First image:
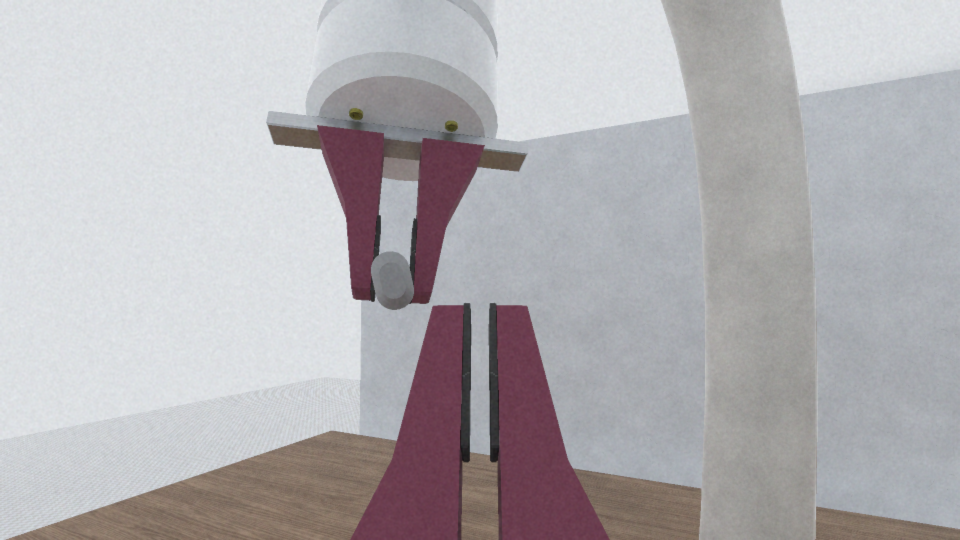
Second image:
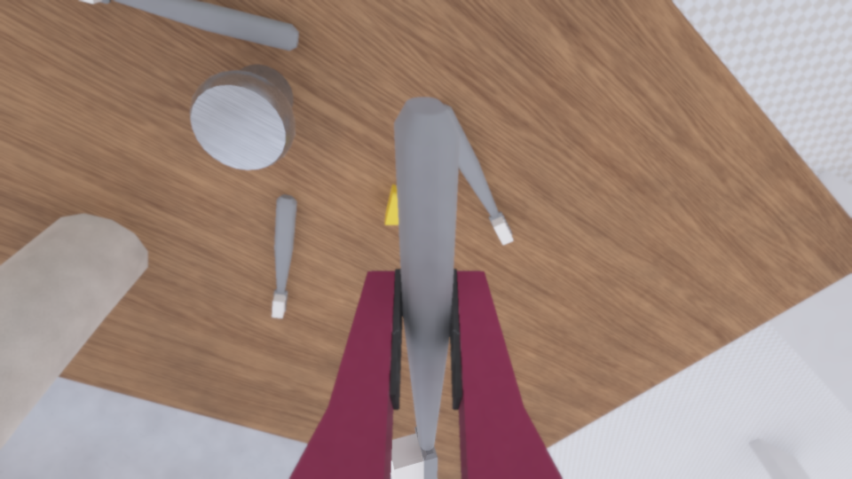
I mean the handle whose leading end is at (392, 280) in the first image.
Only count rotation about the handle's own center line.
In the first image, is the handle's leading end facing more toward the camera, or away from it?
toward
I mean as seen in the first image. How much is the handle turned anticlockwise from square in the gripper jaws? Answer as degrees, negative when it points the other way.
16
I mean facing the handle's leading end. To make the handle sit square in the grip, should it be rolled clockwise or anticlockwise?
clockwise
